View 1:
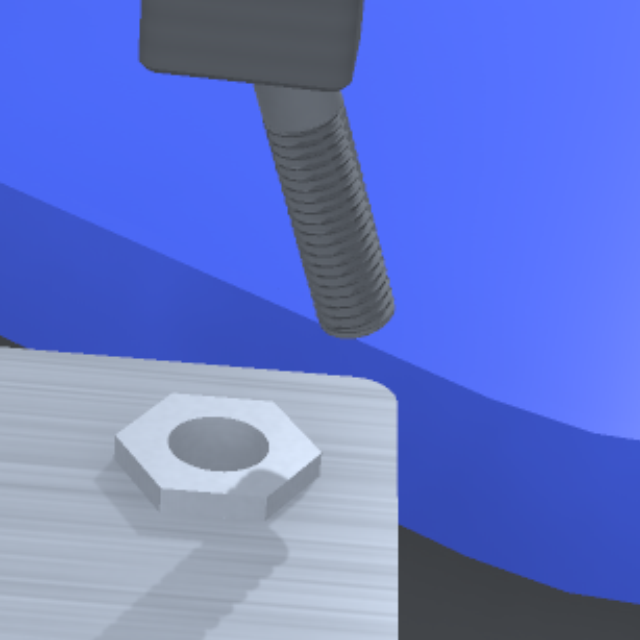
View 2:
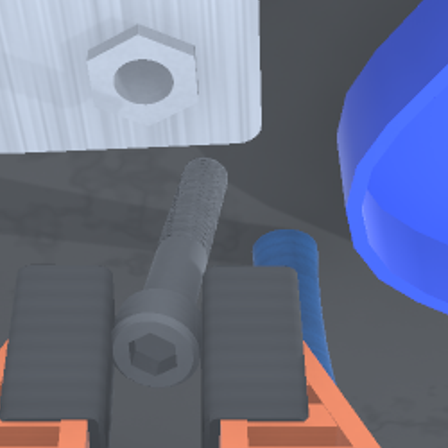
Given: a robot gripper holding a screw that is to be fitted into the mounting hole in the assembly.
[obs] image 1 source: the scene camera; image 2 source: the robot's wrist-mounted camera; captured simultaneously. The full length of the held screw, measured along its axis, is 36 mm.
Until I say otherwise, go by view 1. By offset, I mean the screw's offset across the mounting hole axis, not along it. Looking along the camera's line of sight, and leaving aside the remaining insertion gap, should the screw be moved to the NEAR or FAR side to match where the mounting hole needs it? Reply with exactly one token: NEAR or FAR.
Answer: NEAR
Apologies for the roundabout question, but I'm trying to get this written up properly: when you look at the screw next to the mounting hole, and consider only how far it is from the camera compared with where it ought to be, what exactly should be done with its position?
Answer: Move it closer to the camera
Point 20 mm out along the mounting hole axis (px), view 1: (238, 202)
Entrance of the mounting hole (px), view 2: (143, 82)
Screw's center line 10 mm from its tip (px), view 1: (328, 207)
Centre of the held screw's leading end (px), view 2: (205, 176)
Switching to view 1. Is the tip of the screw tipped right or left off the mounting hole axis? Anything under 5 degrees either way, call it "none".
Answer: Right
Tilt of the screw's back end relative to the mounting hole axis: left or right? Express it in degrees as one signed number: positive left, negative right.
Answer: 17
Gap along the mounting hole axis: 0.8 cm
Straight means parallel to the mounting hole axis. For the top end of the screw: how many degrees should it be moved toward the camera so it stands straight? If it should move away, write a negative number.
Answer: -9°
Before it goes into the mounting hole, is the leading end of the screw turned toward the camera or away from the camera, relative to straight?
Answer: away
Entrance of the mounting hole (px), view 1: (218, 443)
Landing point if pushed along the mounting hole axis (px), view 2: (204, 134)
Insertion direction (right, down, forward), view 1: [-0.07, 0.82, 0.57]
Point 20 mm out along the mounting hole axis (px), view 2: (138, 199)
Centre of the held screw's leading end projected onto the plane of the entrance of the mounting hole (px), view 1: (347, 404)
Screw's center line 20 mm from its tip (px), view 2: (179, 263)
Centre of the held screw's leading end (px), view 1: (357, 315)
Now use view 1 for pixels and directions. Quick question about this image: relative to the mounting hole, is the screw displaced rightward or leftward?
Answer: It's displaced rightward.
